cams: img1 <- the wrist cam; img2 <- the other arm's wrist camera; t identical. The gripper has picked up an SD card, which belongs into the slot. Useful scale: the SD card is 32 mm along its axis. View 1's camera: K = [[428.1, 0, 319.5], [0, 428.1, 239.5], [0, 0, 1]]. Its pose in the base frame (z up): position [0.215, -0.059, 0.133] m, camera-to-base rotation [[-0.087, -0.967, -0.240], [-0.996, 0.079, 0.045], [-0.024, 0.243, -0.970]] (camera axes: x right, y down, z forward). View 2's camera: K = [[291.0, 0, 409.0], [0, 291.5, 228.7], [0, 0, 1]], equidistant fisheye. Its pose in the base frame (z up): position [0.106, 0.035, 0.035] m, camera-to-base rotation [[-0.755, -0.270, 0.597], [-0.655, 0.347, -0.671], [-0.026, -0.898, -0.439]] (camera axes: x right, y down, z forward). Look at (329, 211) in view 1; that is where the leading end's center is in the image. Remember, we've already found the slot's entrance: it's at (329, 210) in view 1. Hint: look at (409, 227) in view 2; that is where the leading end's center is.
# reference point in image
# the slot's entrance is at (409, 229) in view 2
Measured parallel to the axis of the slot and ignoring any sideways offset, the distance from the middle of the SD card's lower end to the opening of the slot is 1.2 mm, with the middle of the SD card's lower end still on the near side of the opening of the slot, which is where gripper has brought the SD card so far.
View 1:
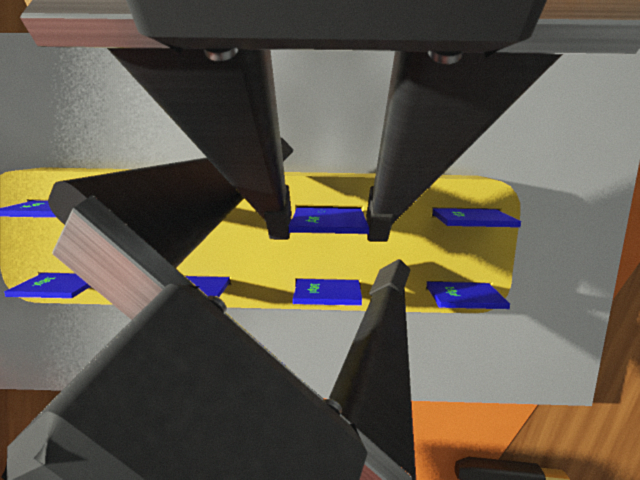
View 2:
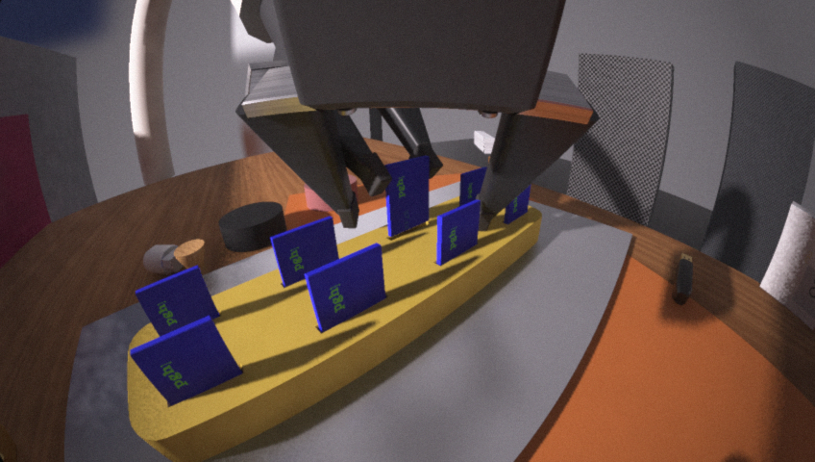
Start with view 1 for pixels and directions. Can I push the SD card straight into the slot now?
Yes. It's lined up and straight, so slide it straight in.
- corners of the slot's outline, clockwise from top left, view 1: (296, 205), (362, 207), (362, 214), (296, 213)
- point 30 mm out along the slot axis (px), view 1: (329, 227)
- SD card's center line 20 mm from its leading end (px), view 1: (328, 222)
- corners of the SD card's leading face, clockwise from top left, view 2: (388, 235), (426, 219), (429, 220), (391, 237)
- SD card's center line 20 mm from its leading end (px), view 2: (408, 186)
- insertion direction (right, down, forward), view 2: [0.03, 0.90, 0.44]
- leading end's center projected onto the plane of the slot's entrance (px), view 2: (409, 230)
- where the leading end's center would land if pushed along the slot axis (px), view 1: (329, 210)
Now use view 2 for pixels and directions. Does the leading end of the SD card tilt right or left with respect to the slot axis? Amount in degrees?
0.0 degrees
